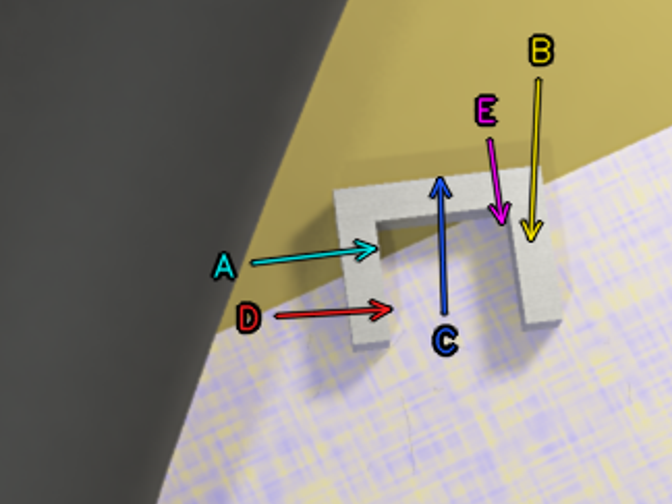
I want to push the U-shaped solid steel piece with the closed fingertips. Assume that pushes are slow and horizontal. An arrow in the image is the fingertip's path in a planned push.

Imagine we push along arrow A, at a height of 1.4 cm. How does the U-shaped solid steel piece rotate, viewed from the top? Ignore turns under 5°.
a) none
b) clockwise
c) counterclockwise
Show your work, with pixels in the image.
The push goes from [253, 262] to [373, 248].
In the image, it goes mostly right.
The center of mass is at [443, 241].
The push's line passes through the center of mass.
Pushing right, through the center of mass, slides it with almost no turn.
Answer: a
